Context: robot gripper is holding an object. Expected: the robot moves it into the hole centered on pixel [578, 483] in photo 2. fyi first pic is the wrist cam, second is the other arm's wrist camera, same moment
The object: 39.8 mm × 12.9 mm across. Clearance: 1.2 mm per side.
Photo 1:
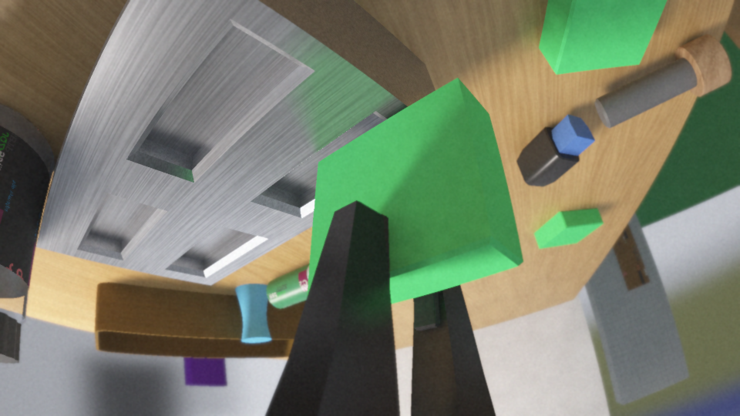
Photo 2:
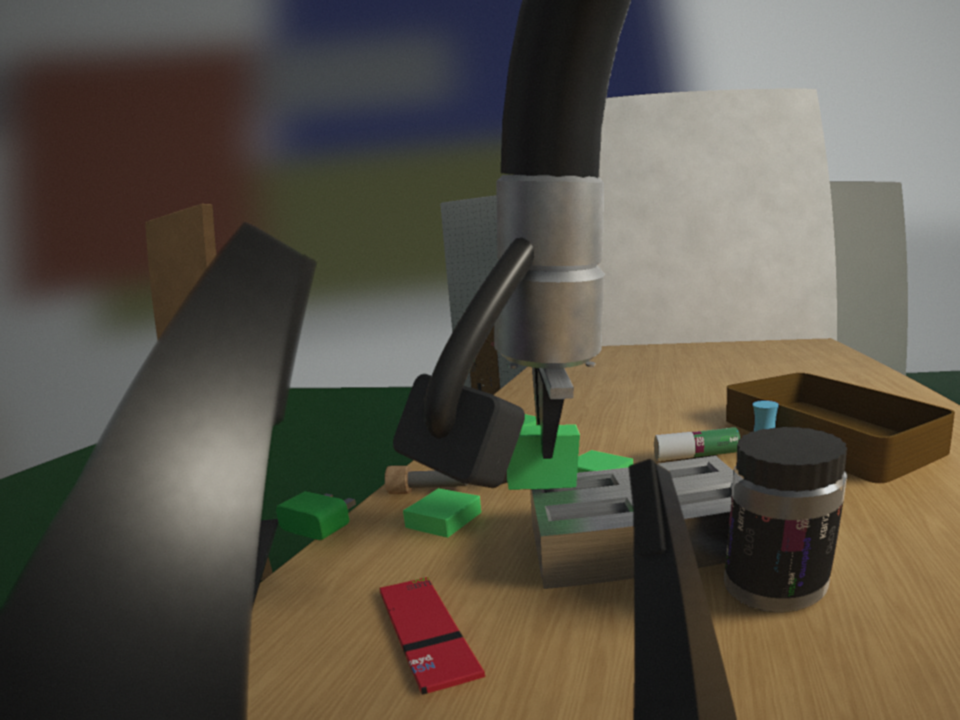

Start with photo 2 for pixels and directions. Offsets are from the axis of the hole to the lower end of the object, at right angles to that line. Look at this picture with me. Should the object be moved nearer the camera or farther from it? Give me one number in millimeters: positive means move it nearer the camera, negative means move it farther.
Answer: -3.9 mm

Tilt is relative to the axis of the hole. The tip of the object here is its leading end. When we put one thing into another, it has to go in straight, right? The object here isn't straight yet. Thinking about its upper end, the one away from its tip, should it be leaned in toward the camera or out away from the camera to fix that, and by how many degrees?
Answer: Out away from the camera, 9.0 degrees.

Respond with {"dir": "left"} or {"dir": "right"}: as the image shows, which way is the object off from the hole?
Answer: {"dir": "left"}

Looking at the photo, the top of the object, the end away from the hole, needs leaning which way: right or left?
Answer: left

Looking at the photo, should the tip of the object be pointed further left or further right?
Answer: It should be pointed further right.
